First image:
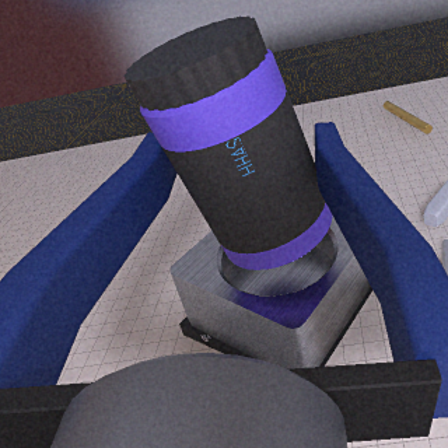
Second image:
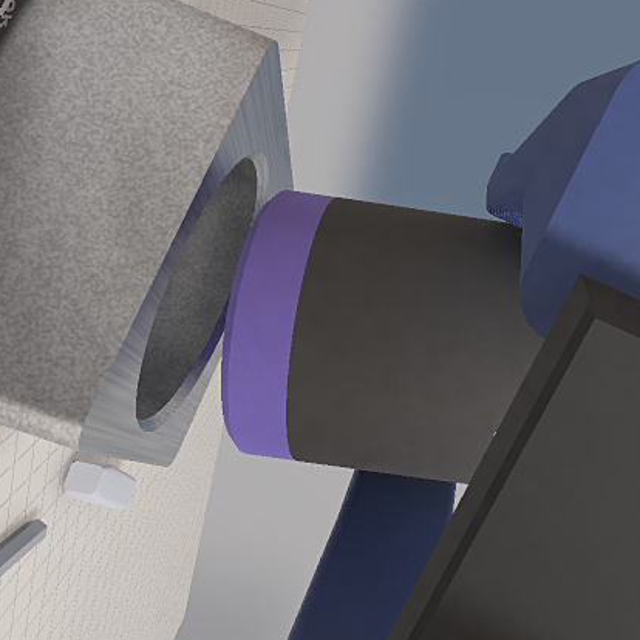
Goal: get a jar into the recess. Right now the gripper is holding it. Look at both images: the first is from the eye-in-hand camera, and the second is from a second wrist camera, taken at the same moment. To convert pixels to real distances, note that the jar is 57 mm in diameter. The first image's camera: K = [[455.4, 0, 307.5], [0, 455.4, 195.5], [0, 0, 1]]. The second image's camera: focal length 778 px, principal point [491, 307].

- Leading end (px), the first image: [279, 229]
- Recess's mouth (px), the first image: [277, 249]
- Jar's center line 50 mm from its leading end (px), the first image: [239, 147]
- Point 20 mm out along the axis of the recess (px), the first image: [271, 219]
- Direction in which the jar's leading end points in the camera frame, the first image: [0.32, 0.77, 0.56]
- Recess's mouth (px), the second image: [209, 291]
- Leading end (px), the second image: [262, 319]
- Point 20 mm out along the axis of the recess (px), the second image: [300, 324]
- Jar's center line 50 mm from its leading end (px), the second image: [491, 352]
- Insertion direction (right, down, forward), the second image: [-0.93, -0.36, -0.11]
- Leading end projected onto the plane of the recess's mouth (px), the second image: [208, 300]
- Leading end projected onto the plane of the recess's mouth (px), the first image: [282, 247]
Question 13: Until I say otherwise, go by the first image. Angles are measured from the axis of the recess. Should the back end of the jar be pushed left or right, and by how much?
Right, 13°
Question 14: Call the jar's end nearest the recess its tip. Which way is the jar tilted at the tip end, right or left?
Right
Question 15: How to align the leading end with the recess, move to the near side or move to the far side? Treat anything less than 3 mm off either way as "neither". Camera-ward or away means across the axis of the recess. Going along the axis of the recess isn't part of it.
neither
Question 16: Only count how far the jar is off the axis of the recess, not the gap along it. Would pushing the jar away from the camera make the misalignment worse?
Yes
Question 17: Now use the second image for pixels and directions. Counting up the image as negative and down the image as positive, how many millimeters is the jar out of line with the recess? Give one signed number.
+2 mm
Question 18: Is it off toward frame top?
No
